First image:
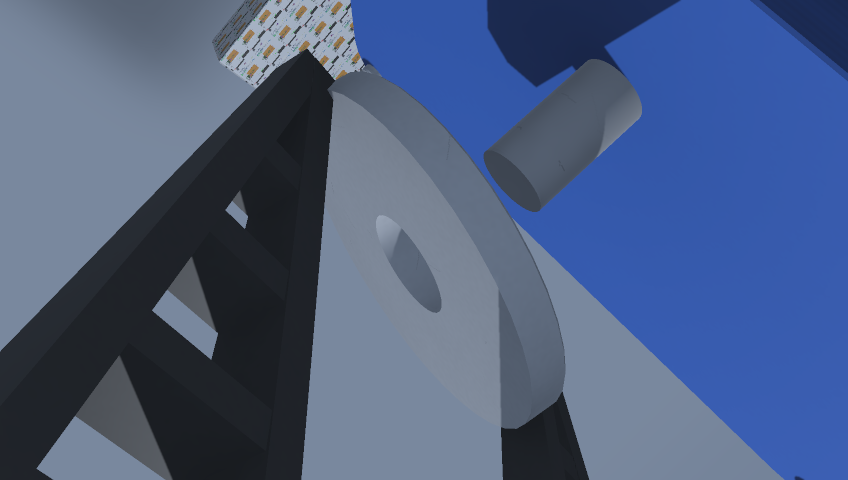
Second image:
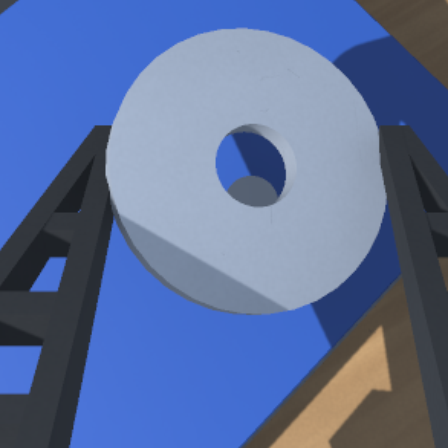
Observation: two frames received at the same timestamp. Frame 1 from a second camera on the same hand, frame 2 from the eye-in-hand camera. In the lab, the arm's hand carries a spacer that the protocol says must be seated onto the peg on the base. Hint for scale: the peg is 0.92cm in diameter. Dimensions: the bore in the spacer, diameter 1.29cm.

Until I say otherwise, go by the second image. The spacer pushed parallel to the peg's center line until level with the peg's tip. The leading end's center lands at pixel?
(241,183)
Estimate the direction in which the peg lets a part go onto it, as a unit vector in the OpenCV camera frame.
[-0.11, 0.23, 0.97]
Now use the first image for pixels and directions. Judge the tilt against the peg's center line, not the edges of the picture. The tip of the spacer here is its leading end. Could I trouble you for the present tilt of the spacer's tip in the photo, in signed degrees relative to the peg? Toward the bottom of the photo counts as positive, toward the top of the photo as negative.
+10°
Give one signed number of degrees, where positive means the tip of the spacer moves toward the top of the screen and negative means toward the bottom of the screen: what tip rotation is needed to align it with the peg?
10
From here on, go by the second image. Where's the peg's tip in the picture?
(251,202)
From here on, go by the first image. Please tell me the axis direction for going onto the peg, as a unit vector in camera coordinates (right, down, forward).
[0.72, -0.65, 0.22]
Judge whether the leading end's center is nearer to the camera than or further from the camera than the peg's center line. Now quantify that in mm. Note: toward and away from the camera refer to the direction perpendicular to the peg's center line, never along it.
Further, 4 mm
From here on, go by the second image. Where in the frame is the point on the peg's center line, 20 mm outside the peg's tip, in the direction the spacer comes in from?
(267,178)
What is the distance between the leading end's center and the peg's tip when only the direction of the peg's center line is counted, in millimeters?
10 mm
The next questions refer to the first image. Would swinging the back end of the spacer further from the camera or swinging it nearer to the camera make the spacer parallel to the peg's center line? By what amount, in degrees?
Further, 6 deg
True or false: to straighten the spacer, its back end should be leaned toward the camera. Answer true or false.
false
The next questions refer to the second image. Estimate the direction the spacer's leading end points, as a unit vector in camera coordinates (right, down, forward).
[-0.30, 0.23, 0.93]
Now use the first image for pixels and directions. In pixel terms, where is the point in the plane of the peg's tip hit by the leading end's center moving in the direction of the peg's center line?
(503,187)
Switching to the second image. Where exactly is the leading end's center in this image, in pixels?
(247,171)
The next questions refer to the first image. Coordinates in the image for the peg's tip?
(511,181)
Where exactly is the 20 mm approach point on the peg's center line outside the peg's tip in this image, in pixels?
(383,298)
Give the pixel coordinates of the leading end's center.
(440,243)
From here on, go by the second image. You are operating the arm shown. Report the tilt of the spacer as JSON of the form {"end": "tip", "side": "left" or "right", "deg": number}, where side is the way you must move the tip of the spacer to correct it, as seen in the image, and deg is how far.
{"end": "tip", "side": "right", "deg": 11}
